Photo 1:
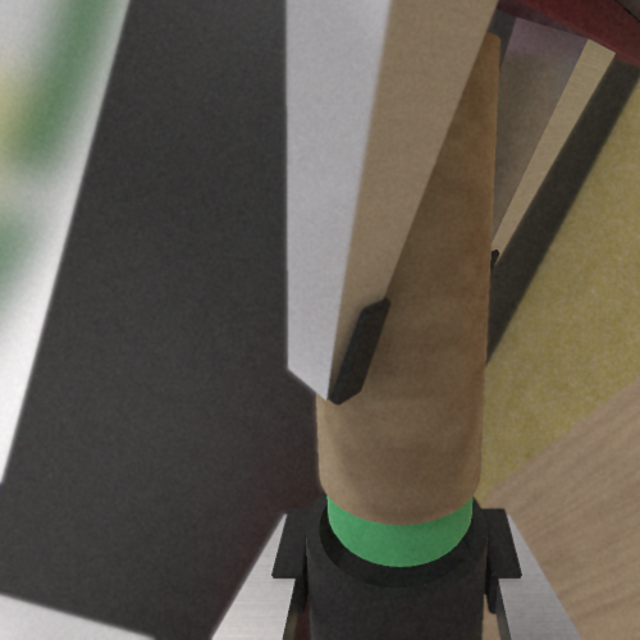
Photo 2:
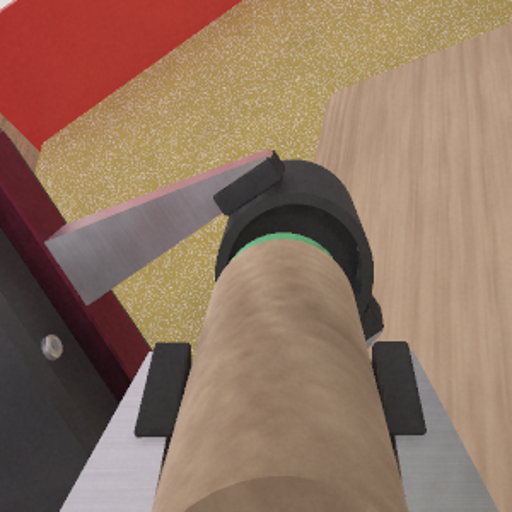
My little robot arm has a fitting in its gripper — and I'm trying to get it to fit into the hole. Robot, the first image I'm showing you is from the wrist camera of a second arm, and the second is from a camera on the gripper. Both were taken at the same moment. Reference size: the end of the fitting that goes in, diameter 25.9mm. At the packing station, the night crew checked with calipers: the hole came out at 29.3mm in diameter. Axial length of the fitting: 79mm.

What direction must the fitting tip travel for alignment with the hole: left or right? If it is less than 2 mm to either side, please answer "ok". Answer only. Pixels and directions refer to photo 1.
ok
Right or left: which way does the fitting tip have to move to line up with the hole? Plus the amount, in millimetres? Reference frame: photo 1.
left, 0.6 mm
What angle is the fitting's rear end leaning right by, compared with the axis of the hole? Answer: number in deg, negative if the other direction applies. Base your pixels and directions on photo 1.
0
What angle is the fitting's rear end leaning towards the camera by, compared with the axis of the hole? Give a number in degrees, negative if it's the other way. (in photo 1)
0
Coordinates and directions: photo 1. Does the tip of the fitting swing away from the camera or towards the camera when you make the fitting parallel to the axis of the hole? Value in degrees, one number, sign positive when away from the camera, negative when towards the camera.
0
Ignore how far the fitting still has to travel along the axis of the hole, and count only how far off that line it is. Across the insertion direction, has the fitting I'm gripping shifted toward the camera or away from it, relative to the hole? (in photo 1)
It has shifted toward the camera.
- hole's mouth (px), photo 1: (396, 521)
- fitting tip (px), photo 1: (399, 510)
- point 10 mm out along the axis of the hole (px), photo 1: (396, 475)
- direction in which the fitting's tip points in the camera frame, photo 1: [0.00, 0.97, 0.24]
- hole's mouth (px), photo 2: (294, 272)
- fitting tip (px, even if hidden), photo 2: (282, 294)
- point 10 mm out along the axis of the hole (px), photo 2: (295, 290)
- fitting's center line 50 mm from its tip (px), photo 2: (281, 440)
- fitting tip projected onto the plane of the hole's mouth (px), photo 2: (282, 284)
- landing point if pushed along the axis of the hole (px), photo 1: (399, 535)
